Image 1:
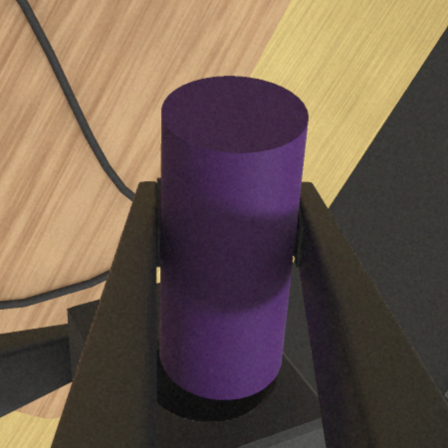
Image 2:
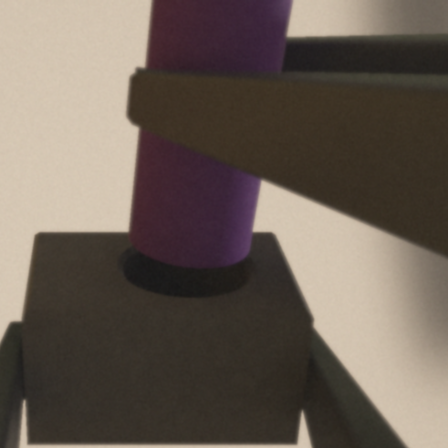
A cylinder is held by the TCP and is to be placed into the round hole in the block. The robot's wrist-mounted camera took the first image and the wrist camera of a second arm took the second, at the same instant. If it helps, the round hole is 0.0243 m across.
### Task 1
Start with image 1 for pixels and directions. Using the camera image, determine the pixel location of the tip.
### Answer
x=220, y=352
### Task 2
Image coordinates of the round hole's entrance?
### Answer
x=207, y=370
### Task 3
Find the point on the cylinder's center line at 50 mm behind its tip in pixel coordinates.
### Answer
x=233, y=133
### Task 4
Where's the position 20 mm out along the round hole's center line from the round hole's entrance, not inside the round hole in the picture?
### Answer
x=209, y=288
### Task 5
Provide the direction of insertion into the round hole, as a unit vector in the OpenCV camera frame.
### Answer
[0.00, 0.87, 0.50]
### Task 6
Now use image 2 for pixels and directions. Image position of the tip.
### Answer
x=188, y=239
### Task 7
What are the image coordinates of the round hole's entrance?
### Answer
x=185, y=265
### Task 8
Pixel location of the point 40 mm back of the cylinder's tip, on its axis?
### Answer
x=217, y=28
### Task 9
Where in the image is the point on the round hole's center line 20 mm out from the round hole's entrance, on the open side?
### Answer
x=191, y=166
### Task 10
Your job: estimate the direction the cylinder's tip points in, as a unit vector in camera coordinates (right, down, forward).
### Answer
[-0.07, 0.88, 0.47]
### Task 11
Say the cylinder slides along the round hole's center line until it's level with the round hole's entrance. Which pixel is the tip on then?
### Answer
x=187, y=259
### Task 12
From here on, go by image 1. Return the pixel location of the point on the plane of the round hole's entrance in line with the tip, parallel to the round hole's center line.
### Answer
x=220, y=368
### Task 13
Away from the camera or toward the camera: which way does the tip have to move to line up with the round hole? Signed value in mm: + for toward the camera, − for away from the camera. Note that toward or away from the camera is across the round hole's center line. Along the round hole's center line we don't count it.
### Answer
0.6
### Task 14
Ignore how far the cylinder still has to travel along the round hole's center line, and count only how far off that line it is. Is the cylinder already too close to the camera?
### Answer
No
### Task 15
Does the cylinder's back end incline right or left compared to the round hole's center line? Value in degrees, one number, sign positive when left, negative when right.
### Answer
-0.9
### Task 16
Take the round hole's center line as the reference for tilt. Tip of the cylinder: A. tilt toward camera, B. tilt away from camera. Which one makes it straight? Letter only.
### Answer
A
